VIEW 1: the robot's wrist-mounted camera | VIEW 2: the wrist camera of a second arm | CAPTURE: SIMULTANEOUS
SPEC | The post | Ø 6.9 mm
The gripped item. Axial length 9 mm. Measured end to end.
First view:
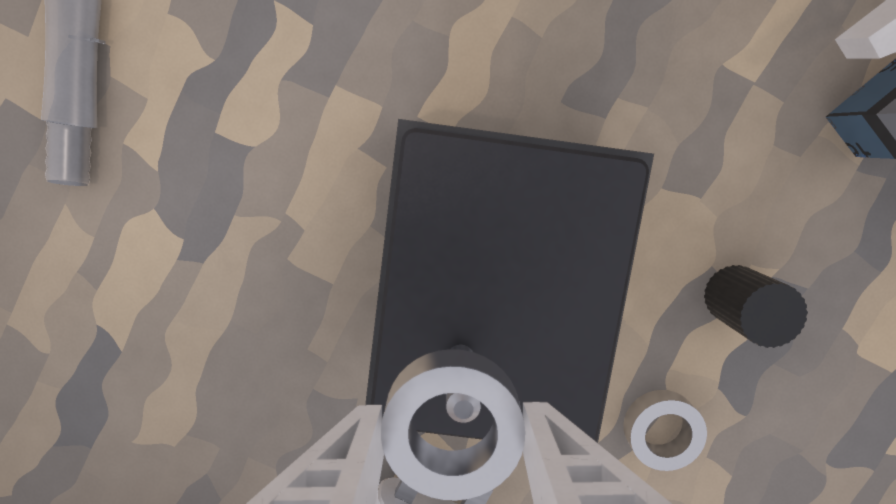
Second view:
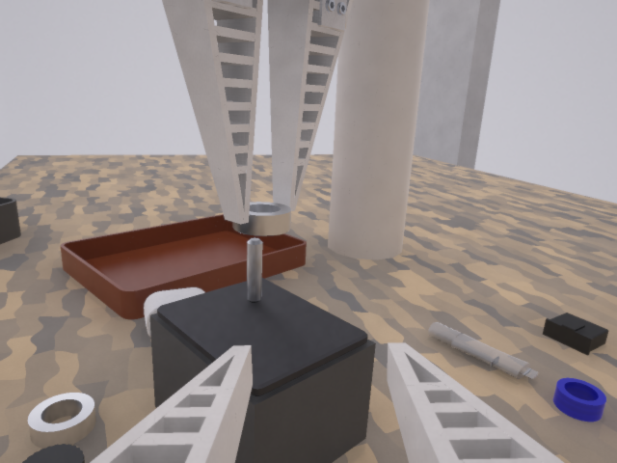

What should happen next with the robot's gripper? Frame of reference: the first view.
It's lined up and straight, so slide it straight on.
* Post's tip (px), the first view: [463, 409]
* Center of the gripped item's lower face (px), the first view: [452, 412]
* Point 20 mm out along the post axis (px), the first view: [466, 462]
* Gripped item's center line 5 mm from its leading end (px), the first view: [452, 424]
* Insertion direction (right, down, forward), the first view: [0.00, -0.19, 0.98]
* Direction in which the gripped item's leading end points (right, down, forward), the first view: [0.01, -0.19, 0.98]
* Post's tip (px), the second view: [254, 239]
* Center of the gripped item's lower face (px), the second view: [262, 227]
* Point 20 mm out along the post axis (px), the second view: [255, 195]
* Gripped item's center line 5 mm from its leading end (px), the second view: [262, 216]
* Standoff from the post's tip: 5.4 mm
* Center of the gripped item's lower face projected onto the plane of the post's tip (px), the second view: [261, 239]
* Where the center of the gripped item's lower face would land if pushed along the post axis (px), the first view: [452, 400]

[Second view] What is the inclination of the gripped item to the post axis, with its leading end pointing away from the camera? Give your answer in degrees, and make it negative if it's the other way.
0

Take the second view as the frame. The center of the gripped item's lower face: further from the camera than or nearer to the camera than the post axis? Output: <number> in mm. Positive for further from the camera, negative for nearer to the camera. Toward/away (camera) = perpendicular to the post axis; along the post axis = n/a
0.0
